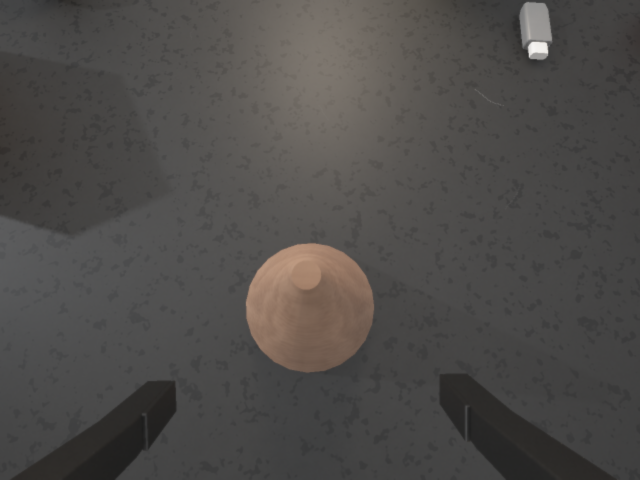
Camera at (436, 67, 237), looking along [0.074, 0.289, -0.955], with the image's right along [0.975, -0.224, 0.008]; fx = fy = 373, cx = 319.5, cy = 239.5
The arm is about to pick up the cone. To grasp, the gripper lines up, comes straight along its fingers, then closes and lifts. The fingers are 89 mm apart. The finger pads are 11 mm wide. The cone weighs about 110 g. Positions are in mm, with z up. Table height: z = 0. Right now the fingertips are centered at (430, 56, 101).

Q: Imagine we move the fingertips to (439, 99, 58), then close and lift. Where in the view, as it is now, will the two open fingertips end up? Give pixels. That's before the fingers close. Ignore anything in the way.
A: (216, 288) and (400, 284)

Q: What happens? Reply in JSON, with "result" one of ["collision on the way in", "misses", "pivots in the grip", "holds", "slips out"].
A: {"result": "holds"}
